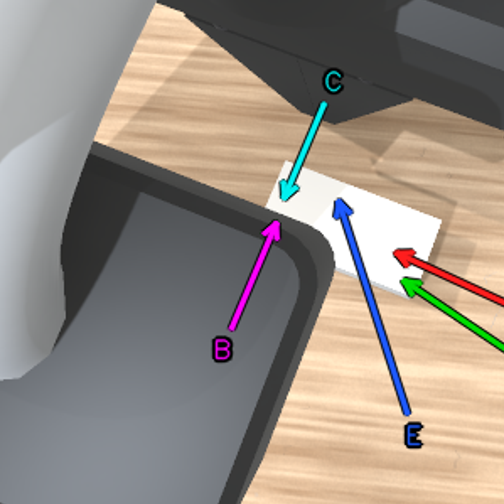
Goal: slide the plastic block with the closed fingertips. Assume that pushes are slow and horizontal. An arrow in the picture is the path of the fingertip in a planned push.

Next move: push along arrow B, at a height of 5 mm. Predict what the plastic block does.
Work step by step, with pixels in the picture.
The push goes from (231, 328) to (276, 223).
In the picture, it goes mostly up.
The center of mass is at (347, 230).
The push's line passes left of the center of mass.
Pushing up, left of the center of mass, turns it clockwise.
Answer: It slides, and turns clockwise by about 20° (seen from above).
